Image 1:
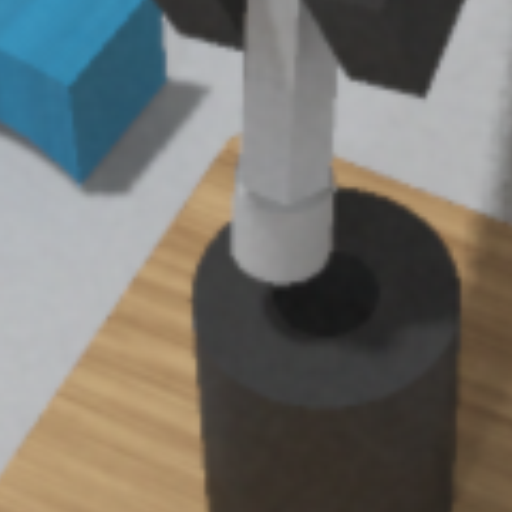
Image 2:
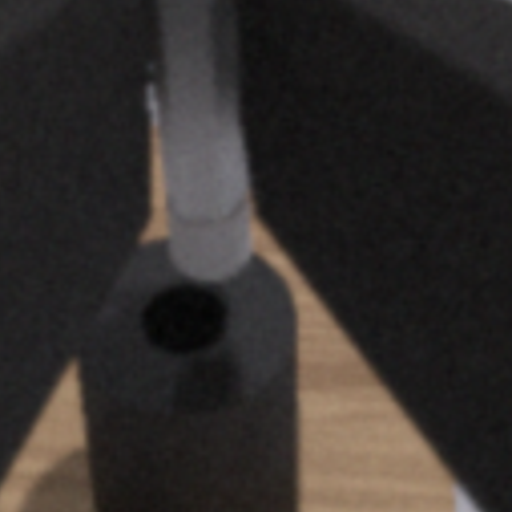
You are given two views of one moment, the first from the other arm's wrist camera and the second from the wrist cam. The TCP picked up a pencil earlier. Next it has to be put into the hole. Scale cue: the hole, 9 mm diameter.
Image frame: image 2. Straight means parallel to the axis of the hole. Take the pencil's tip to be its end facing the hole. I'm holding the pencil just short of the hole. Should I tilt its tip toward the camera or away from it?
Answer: Toward the camera.
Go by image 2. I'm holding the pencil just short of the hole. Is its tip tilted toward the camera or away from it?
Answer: Away from the camera.
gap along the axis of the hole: 6.9 mm
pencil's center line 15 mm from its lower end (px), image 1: [287, 125]
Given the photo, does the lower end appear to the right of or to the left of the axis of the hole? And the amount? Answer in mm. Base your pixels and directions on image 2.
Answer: 3.1 mm right
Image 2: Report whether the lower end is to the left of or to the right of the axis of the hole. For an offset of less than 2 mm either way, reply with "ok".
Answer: right
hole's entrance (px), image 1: [326, 292]
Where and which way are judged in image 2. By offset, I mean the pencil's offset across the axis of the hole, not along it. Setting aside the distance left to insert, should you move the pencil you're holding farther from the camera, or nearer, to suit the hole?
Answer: Nearer
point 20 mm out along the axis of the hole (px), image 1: [323, 142]
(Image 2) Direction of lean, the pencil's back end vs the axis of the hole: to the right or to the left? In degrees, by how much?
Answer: 1 degree left
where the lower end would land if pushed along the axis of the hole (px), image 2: [214, 299]
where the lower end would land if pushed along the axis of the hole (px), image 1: [282, 303]
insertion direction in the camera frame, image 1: [0.00, 0.72, 0.70]
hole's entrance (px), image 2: [184, 319]
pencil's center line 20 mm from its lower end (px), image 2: [199, 119]
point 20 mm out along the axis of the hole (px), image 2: [174, 174]
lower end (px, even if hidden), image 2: [211, 252]
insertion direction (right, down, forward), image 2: [0.05, 0.83, 0.56]
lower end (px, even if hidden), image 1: [280, 254]
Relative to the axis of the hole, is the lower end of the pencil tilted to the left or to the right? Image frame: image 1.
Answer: left
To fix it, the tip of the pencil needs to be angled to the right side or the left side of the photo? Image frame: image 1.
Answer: It needs to be angled to the right side.
